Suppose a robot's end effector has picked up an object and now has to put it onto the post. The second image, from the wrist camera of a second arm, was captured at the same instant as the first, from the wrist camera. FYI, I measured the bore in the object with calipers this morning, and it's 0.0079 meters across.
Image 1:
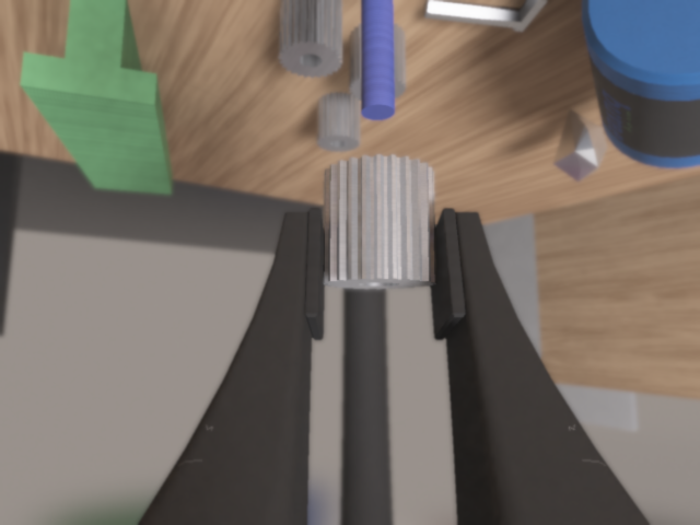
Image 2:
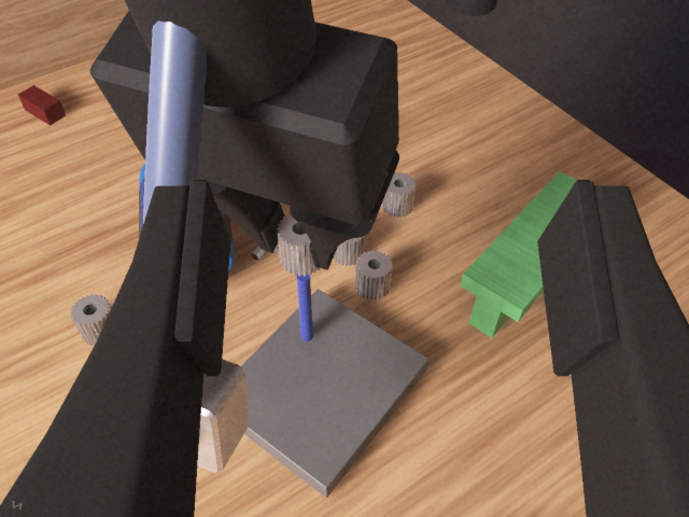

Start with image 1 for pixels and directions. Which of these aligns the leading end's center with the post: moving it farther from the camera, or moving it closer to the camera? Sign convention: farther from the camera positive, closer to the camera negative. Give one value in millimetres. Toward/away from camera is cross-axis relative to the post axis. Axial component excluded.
-0.2
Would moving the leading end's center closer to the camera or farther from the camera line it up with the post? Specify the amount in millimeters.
closer, 0.2 mm
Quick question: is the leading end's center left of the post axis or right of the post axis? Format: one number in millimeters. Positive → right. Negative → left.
-0.1
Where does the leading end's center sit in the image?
x=378, y=174
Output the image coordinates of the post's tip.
x=378, y=112
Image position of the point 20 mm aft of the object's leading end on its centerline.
x=378, y=272
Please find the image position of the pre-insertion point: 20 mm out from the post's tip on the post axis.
x=378, y=206
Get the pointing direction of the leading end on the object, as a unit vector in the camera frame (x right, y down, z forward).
[0.00, -0.99, 0.14]
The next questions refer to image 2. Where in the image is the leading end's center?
x=302, y=258
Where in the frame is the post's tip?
x=303, y=275
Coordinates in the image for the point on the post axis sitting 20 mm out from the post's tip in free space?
x=301, y=250
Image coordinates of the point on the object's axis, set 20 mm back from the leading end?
x=300, y=231
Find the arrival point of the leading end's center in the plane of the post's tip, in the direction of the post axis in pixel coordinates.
x=303, y=275
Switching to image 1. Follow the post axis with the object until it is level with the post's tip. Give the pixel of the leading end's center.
x=377, y=113
